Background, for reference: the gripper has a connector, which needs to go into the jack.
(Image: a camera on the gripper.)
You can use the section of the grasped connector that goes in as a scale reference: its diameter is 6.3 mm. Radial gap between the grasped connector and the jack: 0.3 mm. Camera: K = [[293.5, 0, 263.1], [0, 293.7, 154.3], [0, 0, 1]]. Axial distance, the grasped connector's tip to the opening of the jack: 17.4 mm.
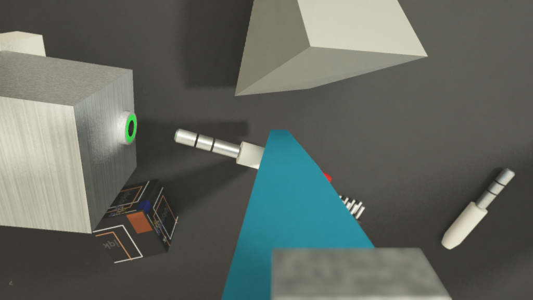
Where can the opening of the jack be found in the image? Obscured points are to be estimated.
(131, 128)

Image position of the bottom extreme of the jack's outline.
(130, 136)

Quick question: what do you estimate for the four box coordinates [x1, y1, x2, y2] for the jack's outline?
[128, 120, 134, 136]

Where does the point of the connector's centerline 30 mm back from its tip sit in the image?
(239, 152)

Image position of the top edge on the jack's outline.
(132, 120)

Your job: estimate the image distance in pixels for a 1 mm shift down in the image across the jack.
2.4

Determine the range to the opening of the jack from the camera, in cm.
13.6 cm

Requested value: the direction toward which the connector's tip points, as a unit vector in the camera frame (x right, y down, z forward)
[-0.94, -0.26, -0.23]

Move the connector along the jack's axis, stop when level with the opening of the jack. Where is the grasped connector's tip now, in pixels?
(135, 129)

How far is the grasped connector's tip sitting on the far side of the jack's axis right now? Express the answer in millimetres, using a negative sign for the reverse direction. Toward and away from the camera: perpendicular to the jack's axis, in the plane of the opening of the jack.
5.7

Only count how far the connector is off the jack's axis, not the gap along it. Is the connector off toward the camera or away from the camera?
away from the camera

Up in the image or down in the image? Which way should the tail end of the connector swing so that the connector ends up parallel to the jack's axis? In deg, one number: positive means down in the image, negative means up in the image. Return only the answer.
-8

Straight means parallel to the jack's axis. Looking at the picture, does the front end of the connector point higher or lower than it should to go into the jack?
higher

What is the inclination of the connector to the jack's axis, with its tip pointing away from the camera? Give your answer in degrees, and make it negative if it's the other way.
-7

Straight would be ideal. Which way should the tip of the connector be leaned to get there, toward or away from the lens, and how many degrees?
Away from the lens, 7°

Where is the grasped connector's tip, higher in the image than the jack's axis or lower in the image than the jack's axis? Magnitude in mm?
Lower, 0.2 mm
